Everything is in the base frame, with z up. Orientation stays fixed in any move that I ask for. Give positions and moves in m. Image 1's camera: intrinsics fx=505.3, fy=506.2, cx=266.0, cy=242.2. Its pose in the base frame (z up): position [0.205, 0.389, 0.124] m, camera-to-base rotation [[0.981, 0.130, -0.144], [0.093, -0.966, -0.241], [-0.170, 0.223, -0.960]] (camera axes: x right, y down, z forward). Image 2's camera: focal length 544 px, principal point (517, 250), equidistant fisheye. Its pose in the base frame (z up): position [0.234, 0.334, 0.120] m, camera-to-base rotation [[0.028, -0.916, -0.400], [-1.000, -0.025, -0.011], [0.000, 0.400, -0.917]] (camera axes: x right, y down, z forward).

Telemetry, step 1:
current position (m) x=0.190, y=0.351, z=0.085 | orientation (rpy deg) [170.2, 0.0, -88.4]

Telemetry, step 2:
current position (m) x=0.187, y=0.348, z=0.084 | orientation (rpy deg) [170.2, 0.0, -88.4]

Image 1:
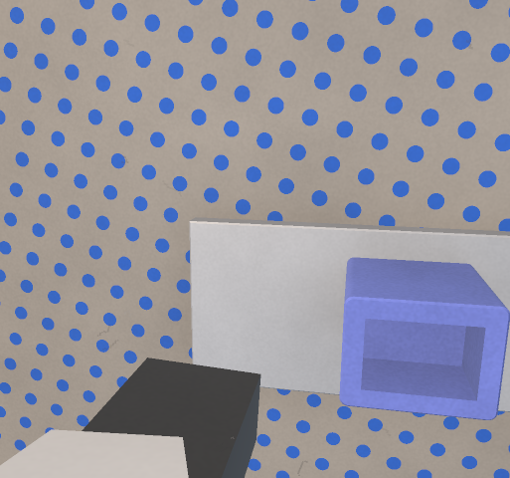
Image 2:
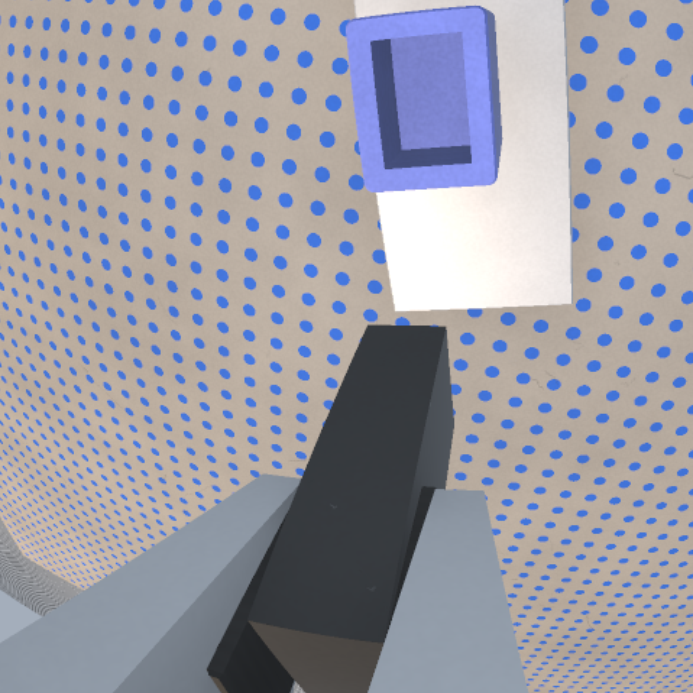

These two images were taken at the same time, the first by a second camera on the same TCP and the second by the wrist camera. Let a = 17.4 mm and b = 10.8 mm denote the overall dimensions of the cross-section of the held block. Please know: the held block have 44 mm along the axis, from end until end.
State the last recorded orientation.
[170.2, 0.0, -88.4]
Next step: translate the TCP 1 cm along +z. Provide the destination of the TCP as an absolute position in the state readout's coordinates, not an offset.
x=0.187, y=0.348, z=0.094
